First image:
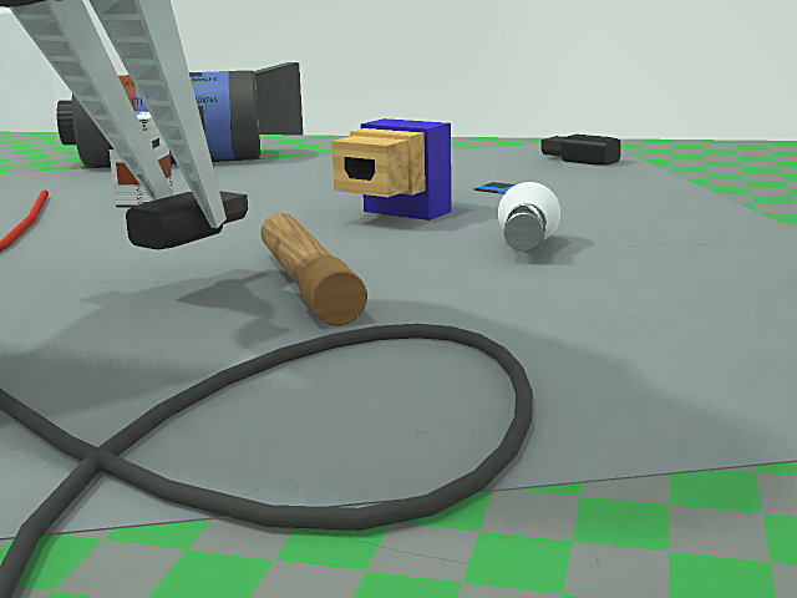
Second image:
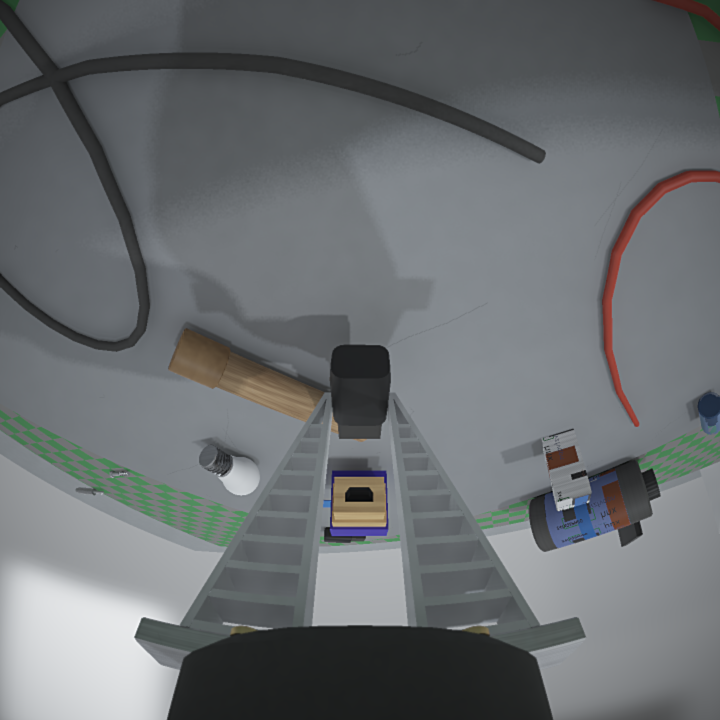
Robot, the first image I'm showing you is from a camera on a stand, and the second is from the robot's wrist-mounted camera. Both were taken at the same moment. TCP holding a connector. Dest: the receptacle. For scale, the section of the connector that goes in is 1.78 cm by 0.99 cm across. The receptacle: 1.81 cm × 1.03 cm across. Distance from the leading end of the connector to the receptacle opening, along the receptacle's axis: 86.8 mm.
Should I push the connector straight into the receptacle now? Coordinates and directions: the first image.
Yes. It's lined up and straight, so guide it straight in.
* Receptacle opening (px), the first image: x=359, y=168
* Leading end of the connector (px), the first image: x=232, y=204
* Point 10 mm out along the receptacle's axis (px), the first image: x=346, y=172
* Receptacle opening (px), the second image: x=359, y=494
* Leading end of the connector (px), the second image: x=359, y=429
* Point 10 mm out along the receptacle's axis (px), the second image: x=359, y=489
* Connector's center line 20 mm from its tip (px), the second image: x=359, y=404
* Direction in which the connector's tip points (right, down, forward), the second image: [-0.01, 0.64, 0.77]
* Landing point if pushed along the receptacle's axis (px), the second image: x=359, y=494
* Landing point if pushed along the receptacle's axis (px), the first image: x=359, y=168
